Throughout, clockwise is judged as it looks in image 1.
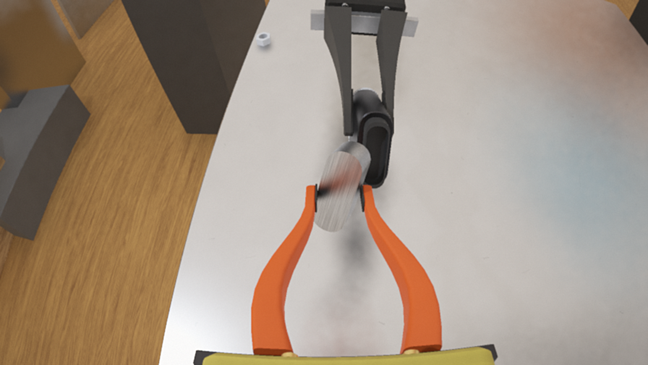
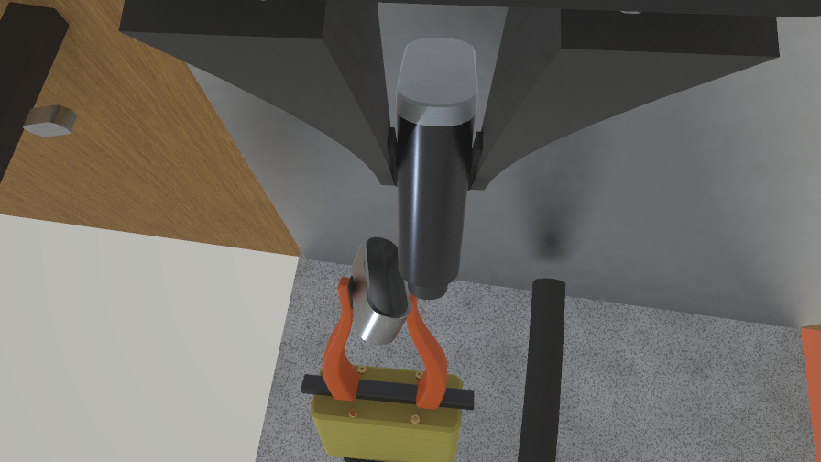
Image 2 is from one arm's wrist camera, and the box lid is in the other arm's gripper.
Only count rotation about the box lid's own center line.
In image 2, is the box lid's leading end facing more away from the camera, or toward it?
toward
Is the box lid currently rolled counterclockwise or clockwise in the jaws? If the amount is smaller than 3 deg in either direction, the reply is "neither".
clockwise
